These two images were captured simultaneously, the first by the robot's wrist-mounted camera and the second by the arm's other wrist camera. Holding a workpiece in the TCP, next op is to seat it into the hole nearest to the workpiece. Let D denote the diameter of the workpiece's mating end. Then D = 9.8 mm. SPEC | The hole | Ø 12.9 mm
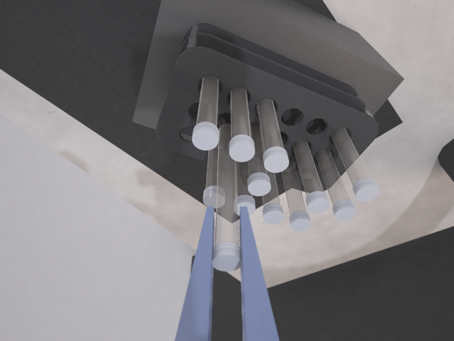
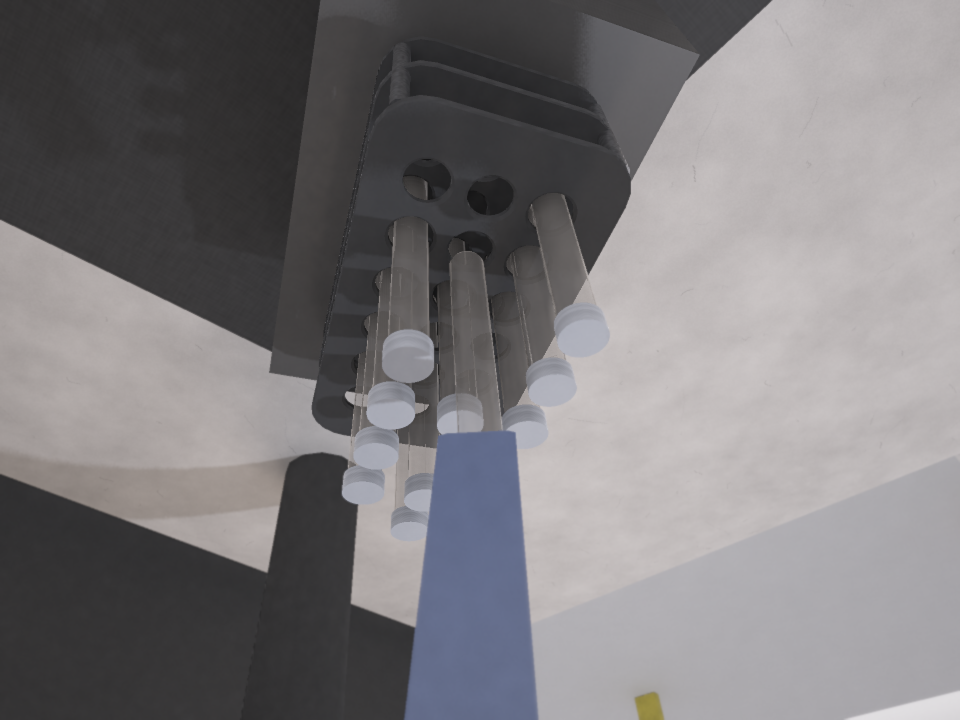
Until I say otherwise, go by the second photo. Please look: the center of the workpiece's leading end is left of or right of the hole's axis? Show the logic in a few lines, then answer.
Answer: Tip at (466,263), hole at (470,251)
Gap along the axis ≈ 5.5 mm
Pushed straight in, it lands at (465,252)
Its miss has a component of 5.5 px left
Scale that way ≈ 3.46 px/mm
Offset = 5.5 / 3.46 = 1.6 mm
So: Left
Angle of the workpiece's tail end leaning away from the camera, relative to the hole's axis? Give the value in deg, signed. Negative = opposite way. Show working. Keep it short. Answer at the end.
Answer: Tip at (466,263)
50 mm back along its center line: (477,396)
If it were straight, that would be at (477,396)
The difference has a component of 0.0 px closer to the camera
At about 2.91 px/mm, that's 0.0 / 2.91 = 0.0 mm
Its tail end leans asin(0.0 / 50) = 0° that way
So: 0
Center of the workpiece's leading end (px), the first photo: (227,129)
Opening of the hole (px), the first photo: (227,122)
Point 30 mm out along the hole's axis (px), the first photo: (227,152)
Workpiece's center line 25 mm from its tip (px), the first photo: (227,155)
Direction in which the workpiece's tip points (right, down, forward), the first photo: [0.00, -0.67, 0.74]
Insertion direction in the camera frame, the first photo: [0.00, -0.67, 0.74]
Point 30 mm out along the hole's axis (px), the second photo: (477,321)
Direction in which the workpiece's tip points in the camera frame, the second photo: [-0.06, -0.71, 0.70]
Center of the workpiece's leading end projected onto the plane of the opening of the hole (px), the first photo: (227,124)
